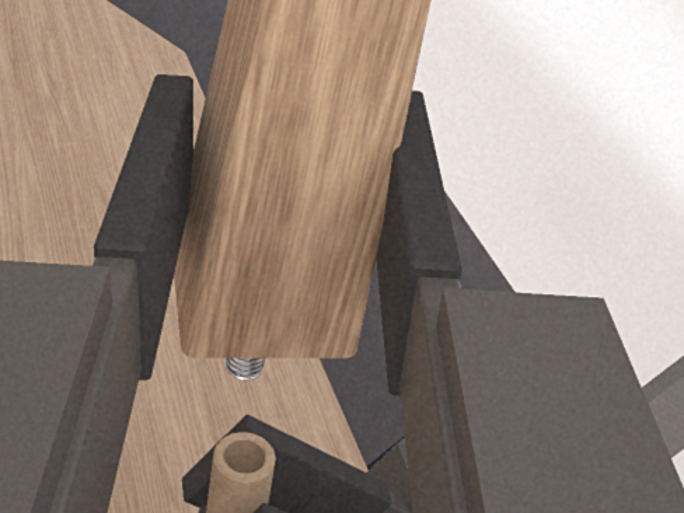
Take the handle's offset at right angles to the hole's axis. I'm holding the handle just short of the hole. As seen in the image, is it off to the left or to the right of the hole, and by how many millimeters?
To the left, 2 mm
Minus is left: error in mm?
-2 mm
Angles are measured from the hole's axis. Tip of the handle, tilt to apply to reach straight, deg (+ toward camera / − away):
2°
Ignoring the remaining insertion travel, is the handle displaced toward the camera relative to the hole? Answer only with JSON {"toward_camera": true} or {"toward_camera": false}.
{"toward_camera": true}
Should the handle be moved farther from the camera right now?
Yes
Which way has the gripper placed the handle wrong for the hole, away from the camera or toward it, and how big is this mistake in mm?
Toward the camera, 1 mm.
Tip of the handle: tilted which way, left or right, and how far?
4° to the left
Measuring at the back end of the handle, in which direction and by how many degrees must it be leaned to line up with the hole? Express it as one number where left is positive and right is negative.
+4°
